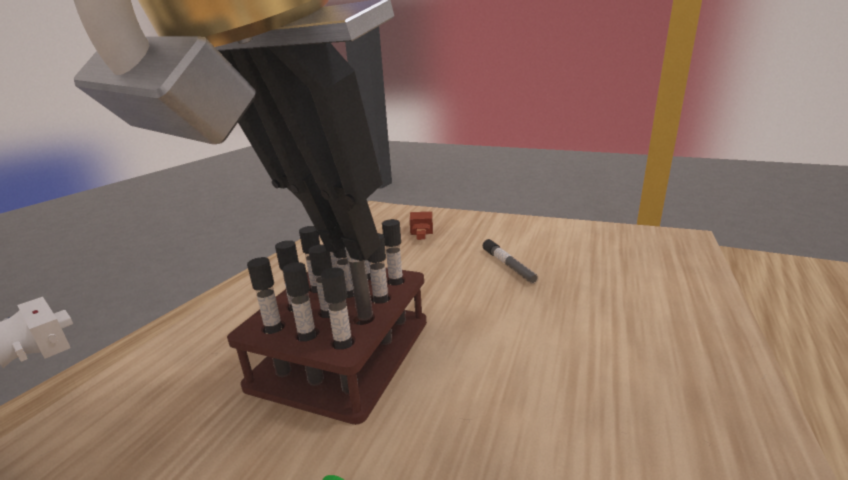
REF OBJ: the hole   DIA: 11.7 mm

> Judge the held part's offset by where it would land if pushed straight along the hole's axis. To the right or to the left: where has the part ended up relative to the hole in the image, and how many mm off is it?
To the right, 1 mm
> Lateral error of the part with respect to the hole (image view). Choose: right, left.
Right
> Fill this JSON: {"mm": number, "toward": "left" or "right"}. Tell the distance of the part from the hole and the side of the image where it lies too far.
{"mm": 1, "toward": "right"}
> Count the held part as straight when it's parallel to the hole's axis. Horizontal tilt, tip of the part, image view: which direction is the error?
Right
